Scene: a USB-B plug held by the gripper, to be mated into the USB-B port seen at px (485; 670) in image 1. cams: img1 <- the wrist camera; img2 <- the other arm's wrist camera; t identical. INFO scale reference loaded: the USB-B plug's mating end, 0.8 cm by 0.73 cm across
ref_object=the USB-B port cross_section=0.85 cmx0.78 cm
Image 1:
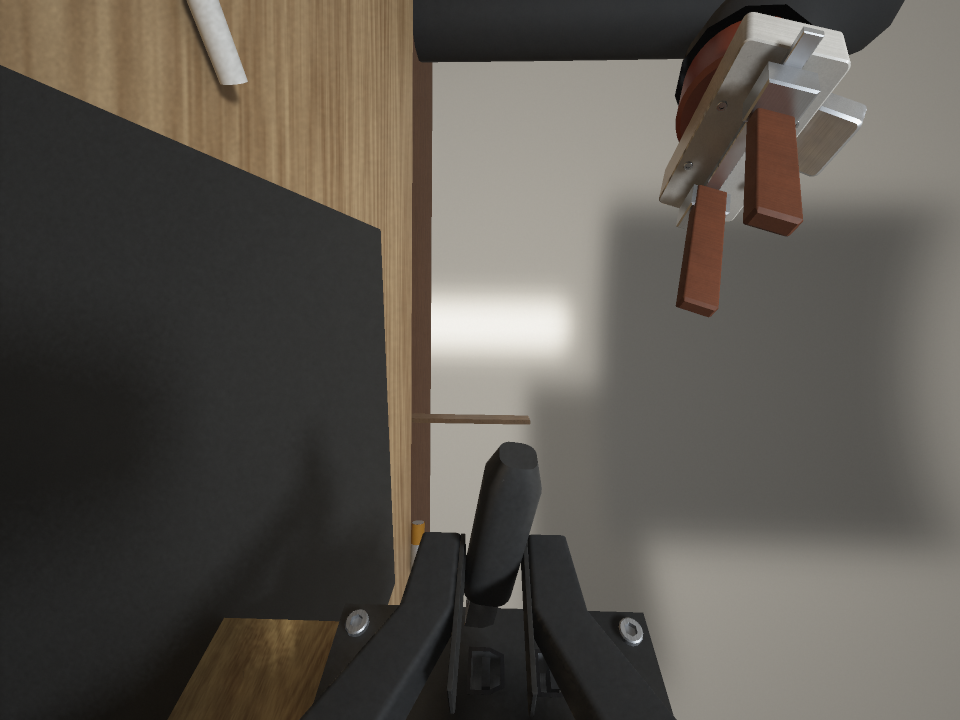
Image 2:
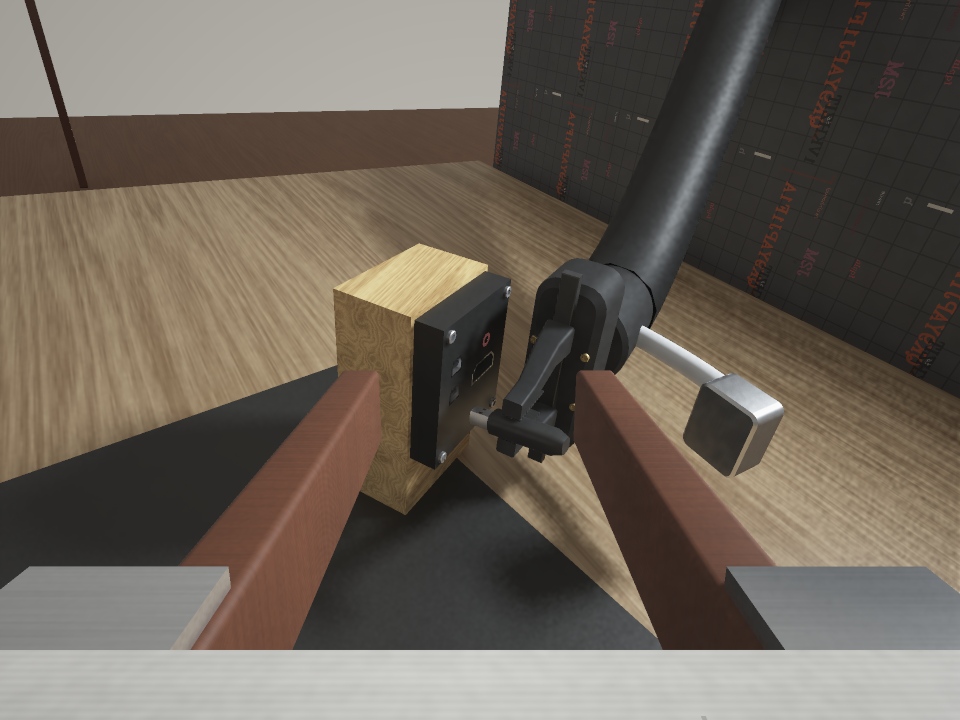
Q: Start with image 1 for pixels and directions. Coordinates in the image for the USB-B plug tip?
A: (479, 612)

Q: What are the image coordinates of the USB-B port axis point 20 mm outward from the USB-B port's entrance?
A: (485, 632)

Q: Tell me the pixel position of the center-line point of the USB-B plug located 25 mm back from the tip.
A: (495, 546)

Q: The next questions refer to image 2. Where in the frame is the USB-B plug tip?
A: (473, 413)

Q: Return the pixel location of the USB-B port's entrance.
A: (454, 393)

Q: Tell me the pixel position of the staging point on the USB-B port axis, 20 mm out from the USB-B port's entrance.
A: (487, 407)

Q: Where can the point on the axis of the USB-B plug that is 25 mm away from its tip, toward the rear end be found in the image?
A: (515, 428)

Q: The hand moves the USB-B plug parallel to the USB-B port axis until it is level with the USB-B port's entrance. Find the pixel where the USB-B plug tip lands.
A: (447, 402)

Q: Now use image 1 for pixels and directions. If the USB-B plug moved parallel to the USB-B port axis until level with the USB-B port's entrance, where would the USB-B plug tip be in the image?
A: (480, 641)

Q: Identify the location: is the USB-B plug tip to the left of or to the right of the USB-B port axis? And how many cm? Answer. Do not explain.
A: 0.1 cm left

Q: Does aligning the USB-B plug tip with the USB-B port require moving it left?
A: No

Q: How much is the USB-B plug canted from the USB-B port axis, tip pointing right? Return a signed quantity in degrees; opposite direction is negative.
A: -9

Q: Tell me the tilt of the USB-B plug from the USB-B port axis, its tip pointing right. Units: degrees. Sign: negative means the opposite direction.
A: -9

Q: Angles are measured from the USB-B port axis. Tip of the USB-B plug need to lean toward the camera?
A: No

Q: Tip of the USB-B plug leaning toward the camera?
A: Yes

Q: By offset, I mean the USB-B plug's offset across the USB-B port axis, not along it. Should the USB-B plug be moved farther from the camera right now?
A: No

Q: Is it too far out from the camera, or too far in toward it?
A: Too far out from the camera, 7 mm.
